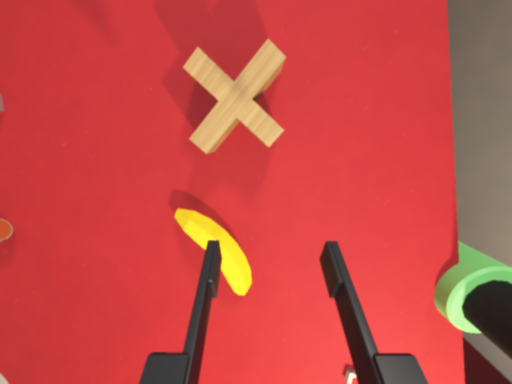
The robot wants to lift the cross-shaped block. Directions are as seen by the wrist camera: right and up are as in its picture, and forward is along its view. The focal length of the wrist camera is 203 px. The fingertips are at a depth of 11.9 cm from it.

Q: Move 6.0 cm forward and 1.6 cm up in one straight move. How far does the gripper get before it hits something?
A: All the way
